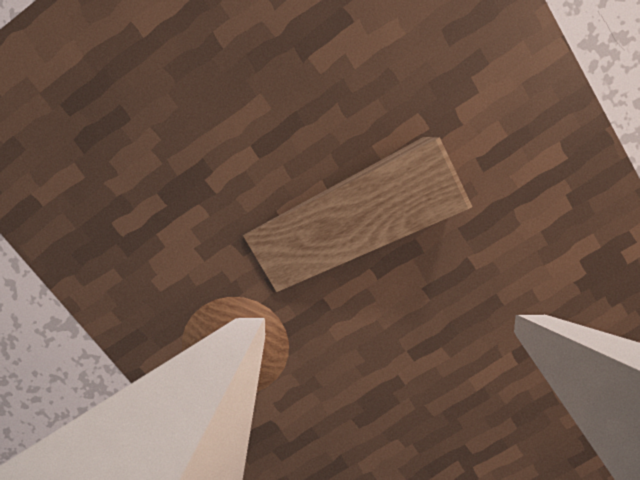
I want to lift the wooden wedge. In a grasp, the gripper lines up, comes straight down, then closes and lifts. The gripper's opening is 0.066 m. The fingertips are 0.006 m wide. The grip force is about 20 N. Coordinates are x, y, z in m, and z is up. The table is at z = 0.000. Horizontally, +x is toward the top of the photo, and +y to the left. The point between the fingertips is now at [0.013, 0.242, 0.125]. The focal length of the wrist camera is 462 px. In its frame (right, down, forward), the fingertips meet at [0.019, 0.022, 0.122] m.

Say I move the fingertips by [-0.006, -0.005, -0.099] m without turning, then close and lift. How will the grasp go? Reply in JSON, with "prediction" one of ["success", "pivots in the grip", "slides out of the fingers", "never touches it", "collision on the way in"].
{"prediction": "never touches it"}

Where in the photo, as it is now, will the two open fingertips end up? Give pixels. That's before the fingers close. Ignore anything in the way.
[296, 253] and [435, 251]

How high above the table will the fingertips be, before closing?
0.027 m

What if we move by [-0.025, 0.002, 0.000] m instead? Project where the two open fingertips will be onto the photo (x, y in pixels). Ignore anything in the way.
[261, 412] and [500, 409]

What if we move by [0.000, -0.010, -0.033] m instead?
[305, 285] and [502, 283]

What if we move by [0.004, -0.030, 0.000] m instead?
[379, 313] and [629, 310]

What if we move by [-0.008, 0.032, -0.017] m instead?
[166, 328] and [385, 326]

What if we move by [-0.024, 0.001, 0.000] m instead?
[265, 409] and [504, 406]

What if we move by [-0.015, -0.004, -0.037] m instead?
[288, 321] and [476, 319]
